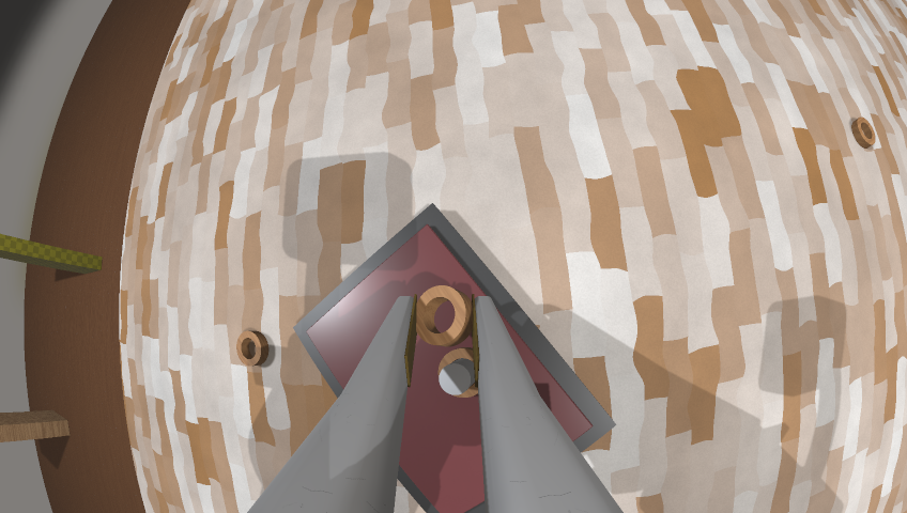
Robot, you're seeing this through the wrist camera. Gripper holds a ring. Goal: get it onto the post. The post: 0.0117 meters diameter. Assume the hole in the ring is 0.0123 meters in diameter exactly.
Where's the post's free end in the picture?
(454, 379)

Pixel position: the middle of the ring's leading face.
(449, 317)

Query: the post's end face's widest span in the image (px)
32 px

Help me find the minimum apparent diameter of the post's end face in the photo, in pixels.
31 px

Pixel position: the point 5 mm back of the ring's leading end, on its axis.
(442, 316)

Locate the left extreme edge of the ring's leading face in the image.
(424, 318)

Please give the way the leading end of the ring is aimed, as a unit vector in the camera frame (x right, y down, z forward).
[0.48, 0.27, 0.84]

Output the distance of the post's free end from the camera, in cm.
13.6 cm

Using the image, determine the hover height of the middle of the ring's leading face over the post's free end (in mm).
4.2 mm

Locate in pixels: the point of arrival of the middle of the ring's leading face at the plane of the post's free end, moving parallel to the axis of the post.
(451, 317)

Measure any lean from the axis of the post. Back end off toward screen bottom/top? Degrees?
Toward screen top, 7°

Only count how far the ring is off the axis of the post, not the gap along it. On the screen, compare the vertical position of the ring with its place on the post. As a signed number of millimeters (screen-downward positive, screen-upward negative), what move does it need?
+22.3 mm

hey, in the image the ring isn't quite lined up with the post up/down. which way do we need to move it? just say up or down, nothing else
down

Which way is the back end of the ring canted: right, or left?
It's canted left.

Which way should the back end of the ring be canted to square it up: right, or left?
It should be canted right.

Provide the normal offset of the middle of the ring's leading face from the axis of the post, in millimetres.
22.3 mm
